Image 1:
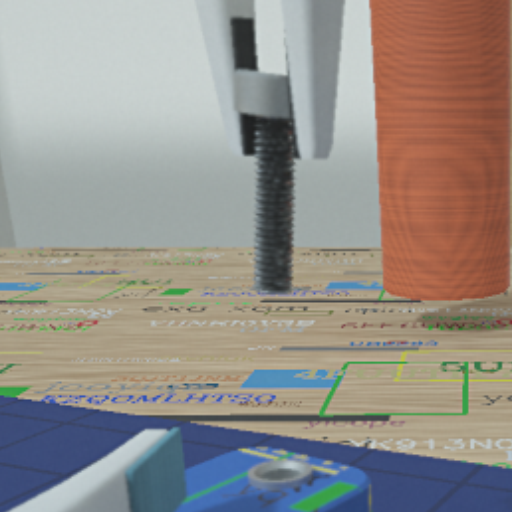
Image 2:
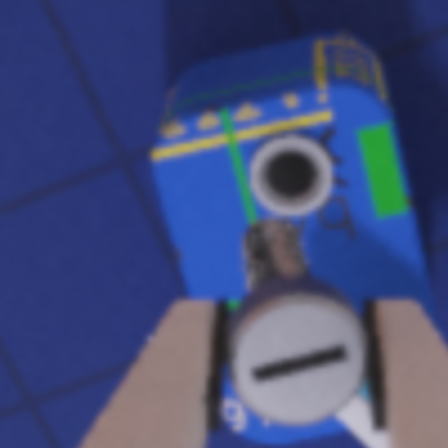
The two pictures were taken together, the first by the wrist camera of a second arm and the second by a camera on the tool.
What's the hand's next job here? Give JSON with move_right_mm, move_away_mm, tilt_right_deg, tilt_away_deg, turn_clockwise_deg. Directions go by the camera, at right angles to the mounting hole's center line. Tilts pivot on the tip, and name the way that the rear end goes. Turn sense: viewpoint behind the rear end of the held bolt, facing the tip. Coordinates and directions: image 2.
{"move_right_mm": 2.8, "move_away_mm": 3.4, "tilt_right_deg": -5, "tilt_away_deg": 4, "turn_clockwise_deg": 0}
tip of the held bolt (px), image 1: (272, 290)
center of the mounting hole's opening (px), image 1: (280, 470)
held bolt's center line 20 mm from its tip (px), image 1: (274, 186)
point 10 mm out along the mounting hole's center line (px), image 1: (276, 425)
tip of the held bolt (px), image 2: (270, 243)
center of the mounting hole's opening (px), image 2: (291, 176)
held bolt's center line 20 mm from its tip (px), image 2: (283, 297)
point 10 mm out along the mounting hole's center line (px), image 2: (291, 198)
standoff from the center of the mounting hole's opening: 36.6 mm
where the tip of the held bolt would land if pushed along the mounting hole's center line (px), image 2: (273, 155)
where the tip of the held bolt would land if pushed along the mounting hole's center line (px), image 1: (287, 462)
